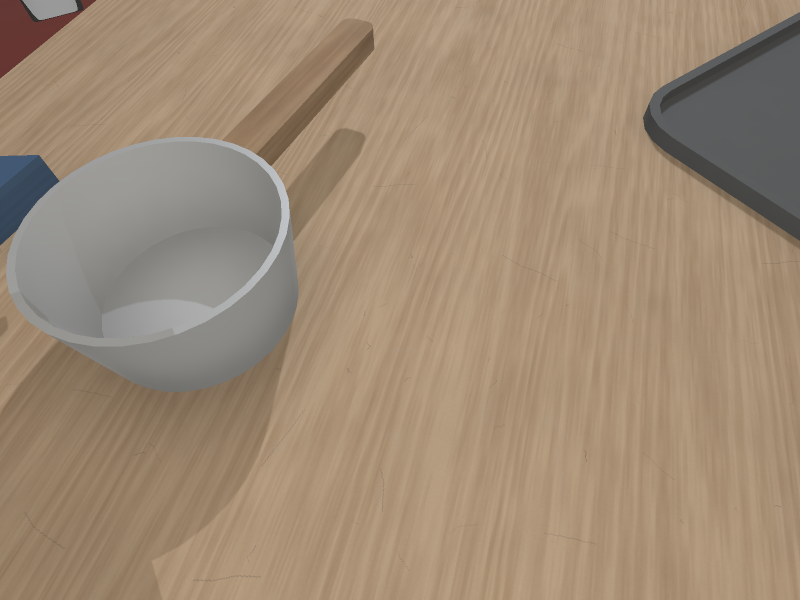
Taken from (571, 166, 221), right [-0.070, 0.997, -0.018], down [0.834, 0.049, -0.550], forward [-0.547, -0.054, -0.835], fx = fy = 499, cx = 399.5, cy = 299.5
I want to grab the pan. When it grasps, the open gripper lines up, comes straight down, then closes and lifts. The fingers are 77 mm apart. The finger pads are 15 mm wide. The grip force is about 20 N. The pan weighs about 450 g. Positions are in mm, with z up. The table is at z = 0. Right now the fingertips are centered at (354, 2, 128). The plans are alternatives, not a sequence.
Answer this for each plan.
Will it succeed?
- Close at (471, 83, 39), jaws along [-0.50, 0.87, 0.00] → No
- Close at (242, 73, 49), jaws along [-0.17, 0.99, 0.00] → No
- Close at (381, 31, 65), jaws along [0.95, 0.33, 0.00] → No
